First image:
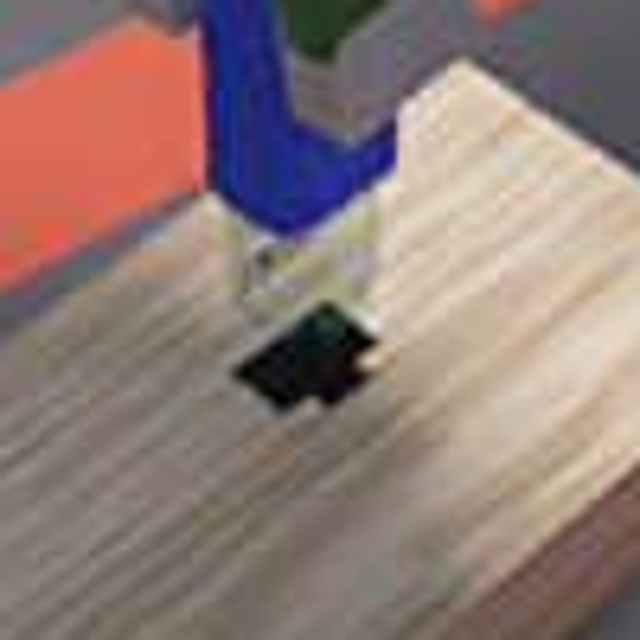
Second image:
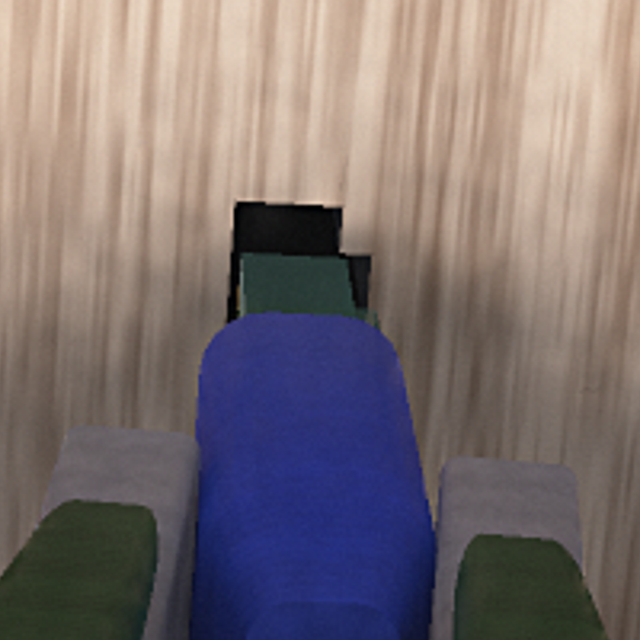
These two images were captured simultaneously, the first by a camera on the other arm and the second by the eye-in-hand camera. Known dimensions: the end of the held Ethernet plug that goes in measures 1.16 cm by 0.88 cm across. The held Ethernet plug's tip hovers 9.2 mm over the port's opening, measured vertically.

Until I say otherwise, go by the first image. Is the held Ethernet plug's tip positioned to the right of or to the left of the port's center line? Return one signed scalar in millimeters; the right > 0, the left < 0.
0.0
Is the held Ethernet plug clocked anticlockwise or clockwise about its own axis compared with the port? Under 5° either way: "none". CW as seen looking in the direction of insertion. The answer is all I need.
none
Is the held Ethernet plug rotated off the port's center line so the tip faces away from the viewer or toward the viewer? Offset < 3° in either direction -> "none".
none
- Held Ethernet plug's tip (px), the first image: (304, 289)
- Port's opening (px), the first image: (305, 357)
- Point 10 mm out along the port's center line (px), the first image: (304, 283)
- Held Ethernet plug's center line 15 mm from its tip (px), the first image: (303, 169)
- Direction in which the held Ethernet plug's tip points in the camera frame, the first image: [0.04, 0.75, 0.66]
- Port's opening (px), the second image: (282, 290)
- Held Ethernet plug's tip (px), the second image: (287, 340)
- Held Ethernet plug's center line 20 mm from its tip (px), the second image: (298, 469)
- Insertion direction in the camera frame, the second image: [-0.08, -0.24, 0.97]
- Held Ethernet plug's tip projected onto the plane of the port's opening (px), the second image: (282, 290)
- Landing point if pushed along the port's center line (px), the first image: (305, 357)
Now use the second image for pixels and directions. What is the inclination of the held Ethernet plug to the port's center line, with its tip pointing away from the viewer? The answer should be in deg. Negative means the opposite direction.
0
